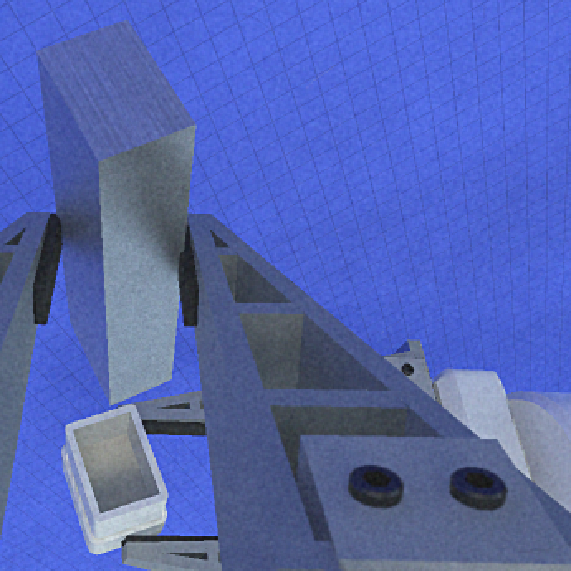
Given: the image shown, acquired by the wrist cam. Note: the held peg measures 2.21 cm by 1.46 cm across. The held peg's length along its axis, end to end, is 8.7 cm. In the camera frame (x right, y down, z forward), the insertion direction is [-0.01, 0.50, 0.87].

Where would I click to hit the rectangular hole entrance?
(115, 461)
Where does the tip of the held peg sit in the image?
(119, 350)
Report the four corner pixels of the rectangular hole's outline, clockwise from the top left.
(72, 429), (130, 411), (160, 493), (100, 513)
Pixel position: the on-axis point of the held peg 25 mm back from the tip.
(118, 296)
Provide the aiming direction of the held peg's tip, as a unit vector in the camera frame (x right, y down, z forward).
[0.03, 0.53, 0.85]
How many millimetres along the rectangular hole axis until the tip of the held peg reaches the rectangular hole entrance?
69.3 mm
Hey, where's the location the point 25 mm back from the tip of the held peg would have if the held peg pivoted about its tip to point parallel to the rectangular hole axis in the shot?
(124, 300)
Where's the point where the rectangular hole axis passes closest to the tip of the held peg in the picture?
(126, 369)
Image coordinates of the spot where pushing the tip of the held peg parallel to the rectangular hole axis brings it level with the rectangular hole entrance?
(110, 445)
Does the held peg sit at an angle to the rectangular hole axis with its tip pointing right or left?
Right
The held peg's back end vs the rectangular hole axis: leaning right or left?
Left
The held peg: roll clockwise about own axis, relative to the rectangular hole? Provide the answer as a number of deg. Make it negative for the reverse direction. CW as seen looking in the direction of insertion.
-6
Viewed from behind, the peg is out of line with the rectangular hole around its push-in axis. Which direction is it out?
Counterclockwise
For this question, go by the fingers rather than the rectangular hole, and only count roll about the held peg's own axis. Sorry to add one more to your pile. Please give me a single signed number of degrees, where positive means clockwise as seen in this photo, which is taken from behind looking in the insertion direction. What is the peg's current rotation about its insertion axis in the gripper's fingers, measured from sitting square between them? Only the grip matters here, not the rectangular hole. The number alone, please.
-26
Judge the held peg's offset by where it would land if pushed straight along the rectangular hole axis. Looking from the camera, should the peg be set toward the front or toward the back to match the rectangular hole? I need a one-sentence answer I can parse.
It should be set toward the front.
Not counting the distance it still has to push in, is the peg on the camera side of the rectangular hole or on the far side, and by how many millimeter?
On the far side, 4.4 mm.
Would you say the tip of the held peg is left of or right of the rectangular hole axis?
Left
